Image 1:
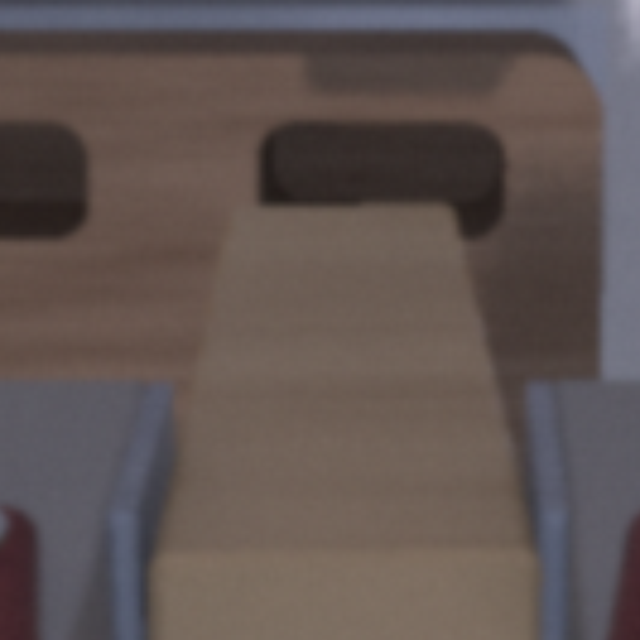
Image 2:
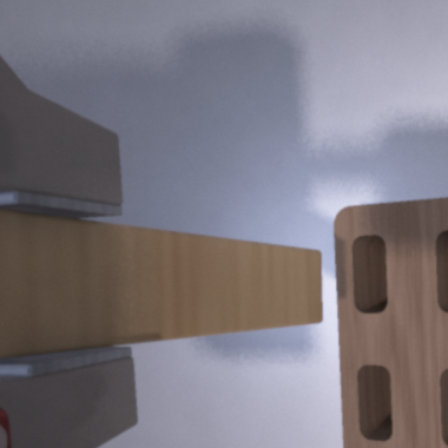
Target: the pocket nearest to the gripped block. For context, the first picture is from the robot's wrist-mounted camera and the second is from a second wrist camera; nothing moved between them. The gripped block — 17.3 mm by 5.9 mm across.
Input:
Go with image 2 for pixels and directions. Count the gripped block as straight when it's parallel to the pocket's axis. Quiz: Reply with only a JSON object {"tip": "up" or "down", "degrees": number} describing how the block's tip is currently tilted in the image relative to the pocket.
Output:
{"tip": "down", "degrees": 2}
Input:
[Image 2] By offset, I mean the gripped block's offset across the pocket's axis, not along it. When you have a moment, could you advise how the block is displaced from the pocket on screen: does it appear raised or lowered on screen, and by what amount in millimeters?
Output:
Lowered, 2.4 mm
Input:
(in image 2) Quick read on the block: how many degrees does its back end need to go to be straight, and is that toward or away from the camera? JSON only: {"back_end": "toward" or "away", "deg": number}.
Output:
{"back_end": "away", "deg": 2}
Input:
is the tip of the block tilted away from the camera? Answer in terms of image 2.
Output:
yes
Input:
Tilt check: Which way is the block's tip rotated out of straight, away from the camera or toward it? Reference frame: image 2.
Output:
The tip is rotated 2° away from the camera.
